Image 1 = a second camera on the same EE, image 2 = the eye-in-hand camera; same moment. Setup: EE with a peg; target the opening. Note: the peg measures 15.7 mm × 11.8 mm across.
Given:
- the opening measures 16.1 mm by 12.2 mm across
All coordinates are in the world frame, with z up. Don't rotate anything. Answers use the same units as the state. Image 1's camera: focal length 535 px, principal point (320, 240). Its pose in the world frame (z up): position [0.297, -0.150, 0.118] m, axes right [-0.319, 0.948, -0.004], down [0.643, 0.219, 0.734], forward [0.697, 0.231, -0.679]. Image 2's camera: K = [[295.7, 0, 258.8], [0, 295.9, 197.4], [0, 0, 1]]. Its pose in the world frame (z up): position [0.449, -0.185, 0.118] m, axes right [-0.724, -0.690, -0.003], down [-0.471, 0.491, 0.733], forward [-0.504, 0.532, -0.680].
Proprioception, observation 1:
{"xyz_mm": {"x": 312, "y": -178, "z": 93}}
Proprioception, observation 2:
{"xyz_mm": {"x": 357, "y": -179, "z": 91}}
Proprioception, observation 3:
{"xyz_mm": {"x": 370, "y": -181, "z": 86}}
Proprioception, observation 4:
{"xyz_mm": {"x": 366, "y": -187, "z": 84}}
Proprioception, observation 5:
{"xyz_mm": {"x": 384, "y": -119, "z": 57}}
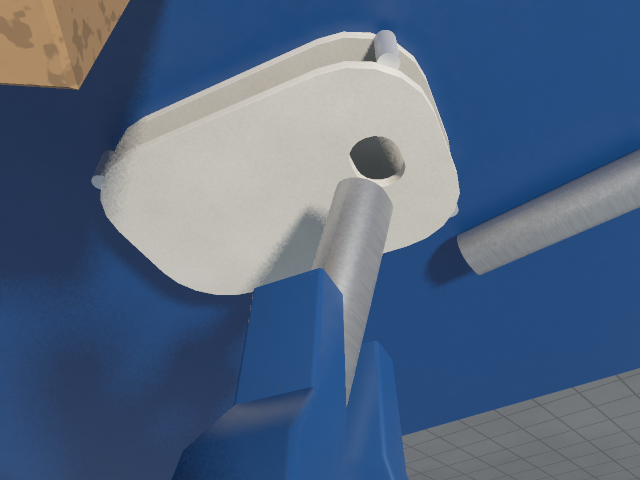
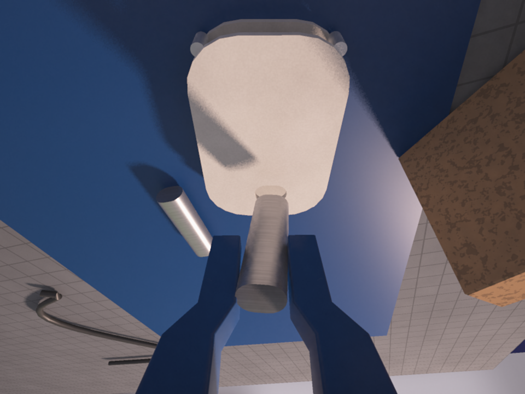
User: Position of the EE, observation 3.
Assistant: {"x": 370, "y": -181, "z": 86}
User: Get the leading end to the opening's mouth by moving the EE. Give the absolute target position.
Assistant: {"x": 381, "y": -116, "z": 46}
